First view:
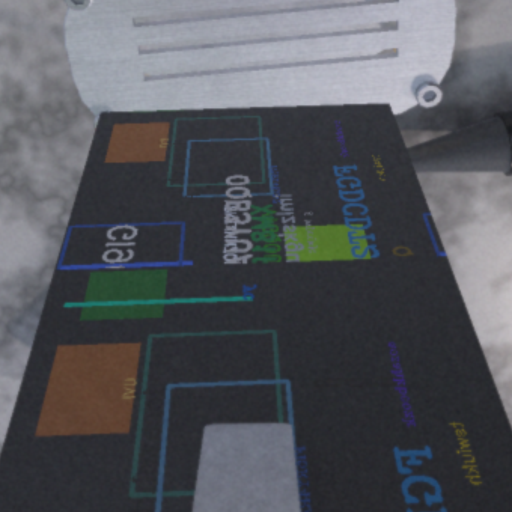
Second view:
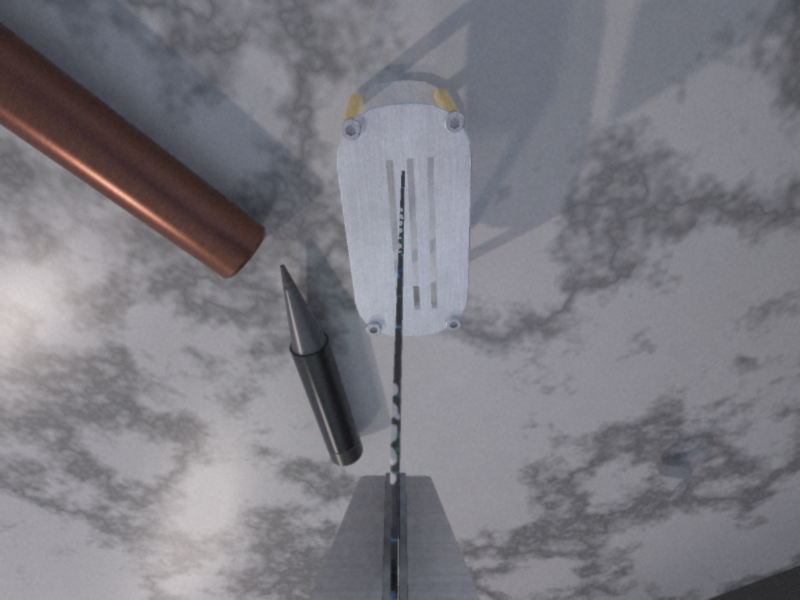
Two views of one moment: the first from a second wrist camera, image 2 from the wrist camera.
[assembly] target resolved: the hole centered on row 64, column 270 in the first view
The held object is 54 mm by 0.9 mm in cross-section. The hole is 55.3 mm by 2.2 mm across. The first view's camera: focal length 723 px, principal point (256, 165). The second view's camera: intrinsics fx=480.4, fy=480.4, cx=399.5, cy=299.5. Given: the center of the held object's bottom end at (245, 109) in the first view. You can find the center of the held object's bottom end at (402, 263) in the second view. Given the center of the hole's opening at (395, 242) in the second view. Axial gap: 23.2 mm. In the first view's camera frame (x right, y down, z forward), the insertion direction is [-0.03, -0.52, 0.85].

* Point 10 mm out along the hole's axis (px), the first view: (272, 84)
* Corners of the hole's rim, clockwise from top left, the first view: (143, 71), (397, 47), (397, 57), (144, 81)
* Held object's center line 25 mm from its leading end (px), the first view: (248, 187)
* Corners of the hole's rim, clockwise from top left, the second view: (385, 160), (393, 160), (403, 310), (397, 310)
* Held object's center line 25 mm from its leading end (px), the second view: (400, 316)
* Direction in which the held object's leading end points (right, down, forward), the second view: [0.02, -0.57, 0.82]
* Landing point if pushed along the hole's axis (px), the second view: (399, 227)
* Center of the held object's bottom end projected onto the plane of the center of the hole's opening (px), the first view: (243, 59)
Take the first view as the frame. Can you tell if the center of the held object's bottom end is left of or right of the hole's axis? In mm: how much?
6 mm left
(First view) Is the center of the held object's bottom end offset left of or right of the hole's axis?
Left
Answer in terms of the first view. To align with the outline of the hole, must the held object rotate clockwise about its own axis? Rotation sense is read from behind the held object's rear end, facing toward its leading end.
No
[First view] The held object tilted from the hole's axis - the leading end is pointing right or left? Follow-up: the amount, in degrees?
0°
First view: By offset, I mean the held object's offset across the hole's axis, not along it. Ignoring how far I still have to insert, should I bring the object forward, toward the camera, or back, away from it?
I should bring it back.
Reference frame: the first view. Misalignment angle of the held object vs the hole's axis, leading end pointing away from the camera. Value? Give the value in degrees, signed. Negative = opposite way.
-3
